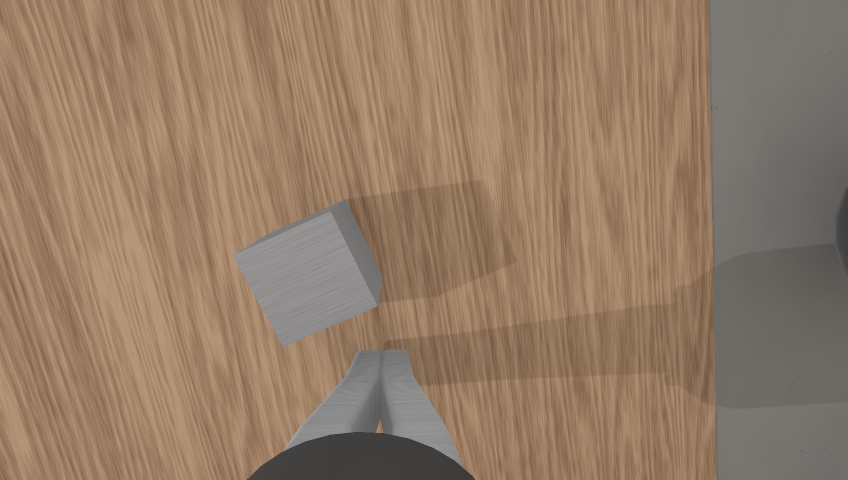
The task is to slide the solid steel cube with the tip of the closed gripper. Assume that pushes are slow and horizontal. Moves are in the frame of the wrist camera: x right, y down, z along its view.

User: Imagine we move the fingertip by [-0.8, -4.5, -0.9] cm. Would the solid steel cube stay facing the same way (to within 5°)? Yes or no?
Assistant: No

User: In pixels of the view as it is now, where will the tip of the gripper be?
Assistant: [356, 248]

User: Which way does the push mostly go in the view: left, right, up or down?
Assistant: up
